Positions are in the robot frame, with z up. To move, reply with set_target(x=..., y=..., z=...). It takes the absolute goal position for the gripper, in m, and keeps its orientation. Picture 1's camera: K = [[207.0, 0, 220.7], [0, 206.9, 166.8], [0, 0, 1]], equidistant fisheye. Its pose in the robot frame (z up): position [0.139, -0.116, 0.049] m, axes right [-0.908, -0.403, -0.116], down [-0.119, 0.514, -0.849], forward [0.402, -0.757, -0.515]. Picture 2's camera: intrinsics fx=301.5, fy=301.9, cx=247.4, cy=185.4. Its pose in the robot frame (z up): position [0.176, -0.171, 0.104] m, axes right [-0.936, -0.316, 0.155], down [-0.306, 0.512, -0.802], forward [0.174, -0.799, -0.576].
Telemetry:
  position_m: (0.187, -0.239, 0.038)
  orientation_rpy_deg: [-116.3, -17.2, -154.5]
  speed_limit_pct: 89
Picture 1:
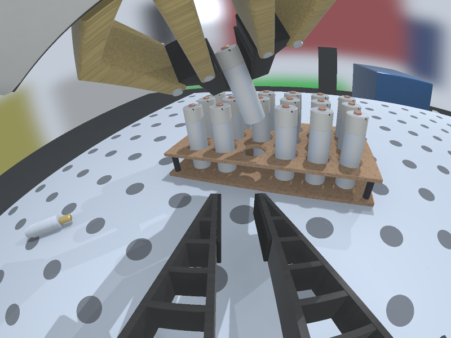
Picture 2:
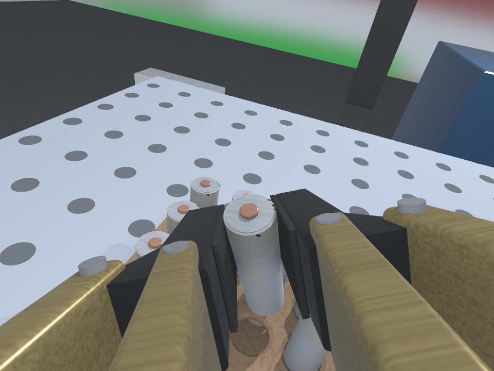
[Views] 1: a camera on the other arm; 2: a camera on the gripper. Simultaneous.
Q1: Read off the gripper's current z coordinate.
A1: 0.038

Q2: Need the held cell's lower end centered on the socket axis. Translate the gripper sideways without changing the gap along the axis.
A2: set_target(x=0.188, y=-0.236, z=0.038)

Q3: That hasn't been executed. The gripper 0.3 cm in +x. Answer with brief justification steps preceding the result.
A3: Now at (0.187, -0.239, 0.038)
Move by (0.003, 0.000, 0.000)
x: 0.187 + 0.003 = 0.190
y: -0.239 + 0.000 = -0.239
z: 0.038 + 0.000 = 0.038
So: set_target(x=0.190, y=-0.239, z=0.038)
